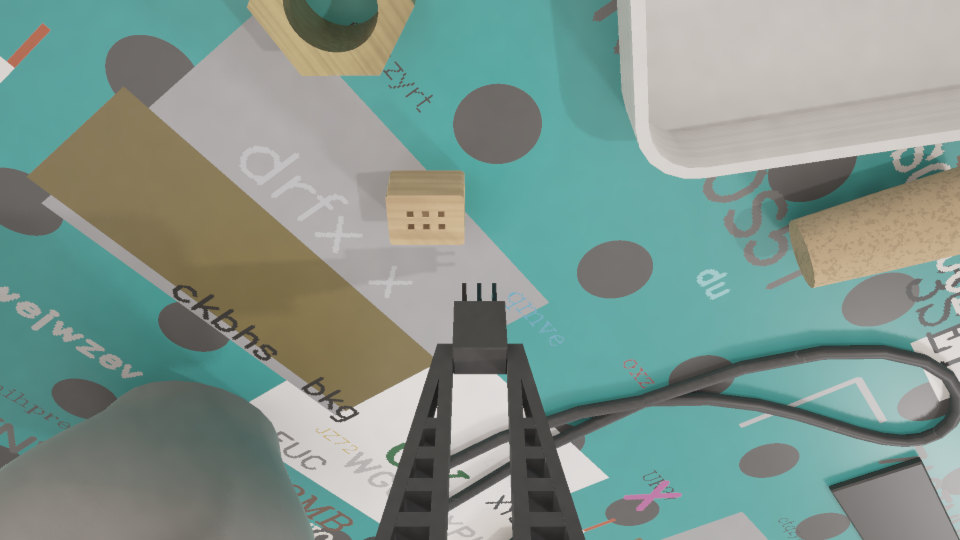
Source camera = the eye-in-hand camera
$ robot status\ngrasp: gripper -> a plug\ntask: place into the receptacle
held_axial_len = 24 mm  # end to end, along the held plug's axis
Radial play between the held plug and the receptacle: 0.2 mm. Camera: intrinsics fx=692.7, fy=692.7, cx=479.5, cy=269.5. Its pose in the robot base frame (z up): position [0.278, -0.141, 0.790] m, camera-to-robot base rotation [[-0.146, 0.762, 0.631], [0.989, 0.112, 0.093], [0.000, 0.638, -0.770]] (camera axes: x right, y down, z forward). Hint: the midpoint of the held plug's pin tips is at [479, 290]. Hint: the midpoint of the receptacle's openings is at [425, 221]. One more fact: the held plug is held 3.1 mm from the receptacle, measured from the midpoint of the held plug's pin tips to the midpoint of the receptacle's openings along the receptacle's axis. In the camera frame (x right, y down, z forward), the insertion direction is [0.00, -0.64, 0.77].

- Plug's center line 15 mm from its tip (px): [479, 333]
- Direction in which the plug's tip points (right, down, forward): [-0.01, -0.61, 0.79]
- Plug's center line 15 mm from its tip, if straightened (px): [479, 335]
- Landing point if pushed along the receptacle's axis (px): [479, 282]
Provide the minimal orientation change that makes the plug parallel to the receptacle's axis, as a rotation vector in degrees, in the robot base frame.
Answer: [0, 2, 0]
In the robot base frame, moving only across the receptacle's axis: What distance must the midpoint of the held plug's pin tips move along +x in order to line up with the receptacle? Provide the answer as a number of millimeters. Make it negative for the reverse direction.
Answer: -16
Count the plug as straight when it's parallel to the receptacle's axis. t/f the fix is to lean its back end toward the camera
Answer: false
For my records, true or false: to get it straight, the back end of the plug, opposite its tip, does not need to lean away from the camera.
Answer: False
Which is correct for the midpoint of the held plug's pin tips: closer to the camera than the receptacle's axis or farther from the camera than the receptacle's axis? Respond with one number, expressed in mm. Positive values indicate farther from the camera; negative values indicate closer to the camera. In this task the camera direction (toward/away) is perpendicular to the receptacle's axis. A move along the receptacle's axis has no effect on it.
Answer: 17
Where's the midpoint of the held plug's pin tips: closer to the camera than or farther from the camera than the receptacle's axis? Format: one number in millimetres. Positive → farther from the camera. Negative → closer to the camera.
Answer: 17
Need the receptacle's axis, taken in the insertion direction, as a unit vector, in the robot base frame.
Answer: [0.00, 0.00, -1.00]
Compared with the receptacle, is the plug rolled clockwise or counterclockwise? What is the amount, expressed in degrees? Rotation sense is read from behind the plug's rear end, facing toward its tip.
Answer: 0 deg
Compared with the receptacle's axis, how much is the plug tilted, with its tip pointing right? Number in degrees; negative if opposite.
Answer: 0
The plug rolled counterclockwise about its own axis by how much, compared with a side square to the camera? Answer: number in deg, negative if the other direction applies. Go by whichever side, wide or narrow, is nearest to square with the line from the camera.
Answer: 0
